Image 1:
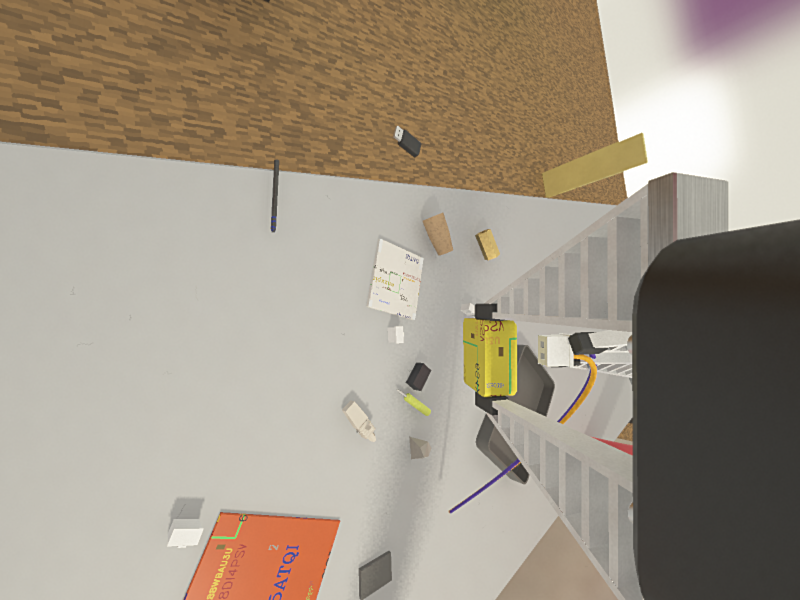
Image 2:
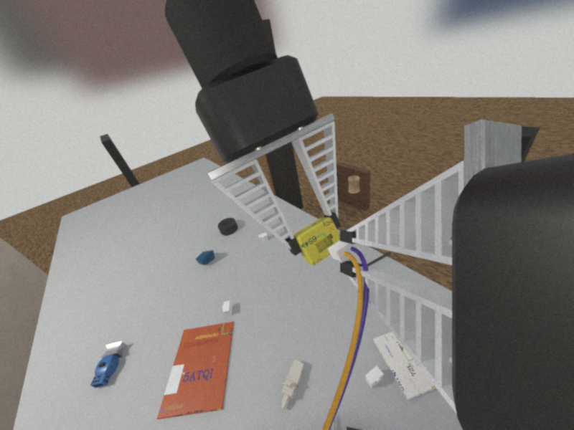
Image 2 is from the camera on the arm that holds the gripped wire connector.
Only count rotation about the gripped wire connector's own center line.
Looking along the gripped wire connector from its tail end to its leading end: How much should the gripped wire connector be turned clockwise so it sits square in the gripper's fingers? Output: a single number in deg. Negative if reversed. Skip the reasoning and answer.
29
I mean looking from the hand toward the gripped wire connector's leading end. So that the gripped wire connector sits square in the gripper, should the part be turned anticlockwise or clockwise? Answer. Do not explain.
clockwise
